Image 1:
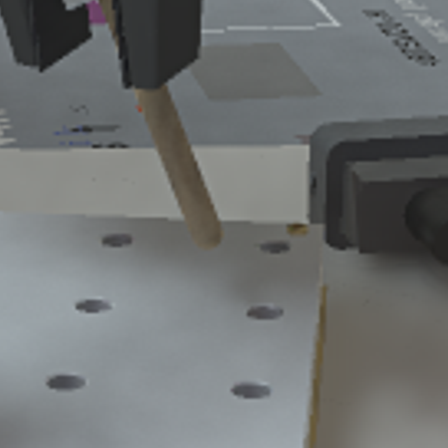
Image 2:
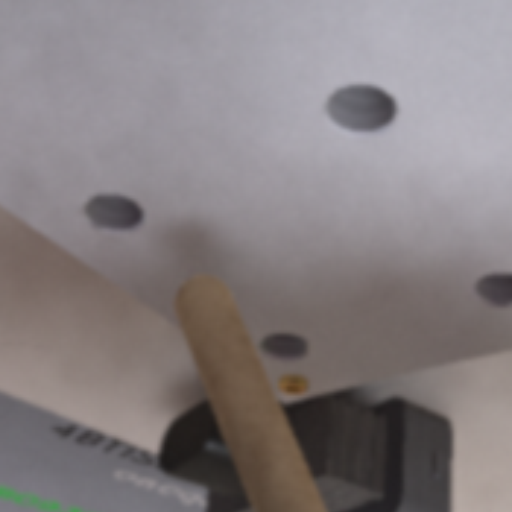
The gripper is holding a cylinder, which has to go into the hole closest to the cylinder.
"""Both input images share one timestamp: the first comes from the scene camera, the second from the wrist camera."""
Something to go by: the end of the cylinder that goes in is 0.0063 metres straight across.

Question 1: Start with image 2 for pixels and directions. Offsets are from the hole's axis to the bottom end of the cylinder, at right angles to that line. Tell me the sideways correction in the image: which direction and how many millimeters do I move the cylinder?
Left, 11 mm
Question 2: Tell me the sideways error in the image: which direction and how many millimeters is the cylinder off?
Right, 11 mm
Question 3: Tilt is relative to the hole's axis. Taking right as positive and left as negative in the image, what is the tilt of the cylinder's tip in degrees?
-23°
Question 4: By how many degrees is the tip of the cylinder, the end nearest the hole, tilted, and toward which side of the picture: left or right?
23° to the left
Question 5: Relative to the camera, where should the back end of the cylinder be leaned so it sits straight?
Away from the camera
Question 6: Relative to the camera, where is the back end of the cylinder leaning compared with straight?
Toward the camera
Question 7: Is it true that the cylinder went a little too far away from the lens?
No
